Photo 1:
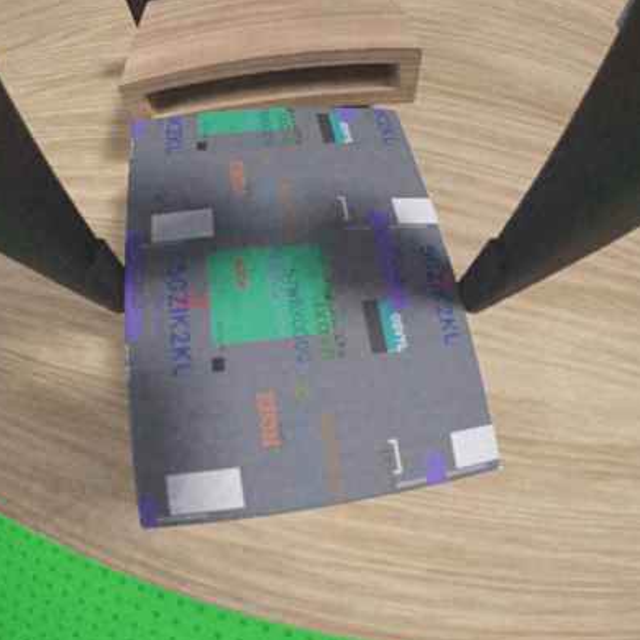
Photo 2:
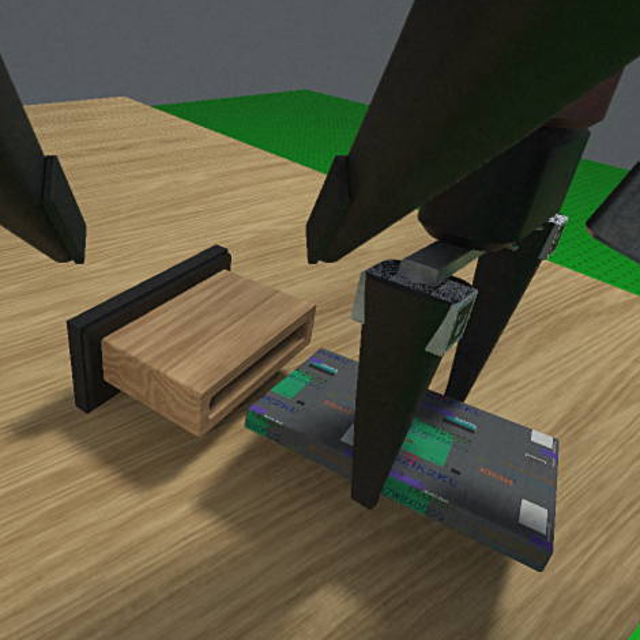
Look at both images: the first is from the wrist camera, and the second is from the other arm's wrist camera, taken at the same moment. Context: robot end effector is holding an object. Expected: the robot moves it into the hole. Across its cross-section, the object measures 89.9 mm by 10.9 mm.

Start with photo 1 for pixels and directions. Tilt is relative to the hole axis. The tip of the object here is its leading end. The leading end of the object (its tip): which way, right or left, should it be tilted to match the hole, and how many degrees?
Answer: Right, 5°
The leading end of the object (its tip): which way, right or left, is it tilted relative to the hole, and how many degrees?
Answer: Left, 5°
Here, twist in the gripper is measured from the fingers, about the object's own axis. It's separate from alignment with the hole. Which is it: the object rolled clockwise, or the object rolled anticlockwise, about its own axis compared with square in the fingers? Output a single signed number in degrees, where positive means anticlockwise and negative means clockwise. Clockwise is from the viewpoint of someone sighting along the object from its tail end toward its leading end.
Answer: -6
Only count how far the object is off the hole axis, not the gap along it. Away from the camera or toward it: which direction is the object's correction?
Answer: Toward the camera.
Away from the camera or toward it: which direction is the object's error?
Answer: Away from the camera.
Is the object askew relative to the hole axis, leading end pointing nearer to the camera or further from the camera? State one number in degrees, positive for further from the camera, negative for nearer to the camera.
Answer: 0
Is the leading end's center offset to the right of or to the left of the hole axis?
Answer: left
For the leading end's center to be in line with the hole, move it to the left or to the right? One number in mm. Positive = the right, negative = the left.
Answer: 1
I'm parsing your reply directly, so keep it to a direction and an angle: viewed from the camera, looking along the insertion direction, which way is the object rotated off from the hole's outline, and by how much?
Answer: clockwise 11°
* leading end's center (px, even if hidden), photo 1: (267, 118)
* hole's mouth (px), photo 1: (270, 85)
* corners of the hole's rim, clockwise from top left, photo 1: (144, 96), (398, 64), (396, 88), (154, 117)
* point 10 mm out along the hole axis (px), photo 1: (271, 103)
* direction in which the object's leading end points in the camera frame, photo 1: [-0.15, -0.95, 0.28]
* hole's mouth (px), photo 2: (263, 365)
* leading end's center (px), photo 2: (286, 382)
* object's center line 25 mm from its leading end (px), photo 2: (332, 402)
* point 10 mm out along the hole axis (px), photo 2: (279, 372)
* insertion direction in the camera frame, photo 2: [-0.77, -0.35, 0.52]
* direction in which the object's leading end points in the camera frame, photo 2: [-0.83, -0.33, 0.46]
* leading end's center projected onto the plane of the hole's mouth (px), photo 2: (261, 370)
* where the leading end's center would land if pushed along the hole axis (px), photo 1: (266, 90)
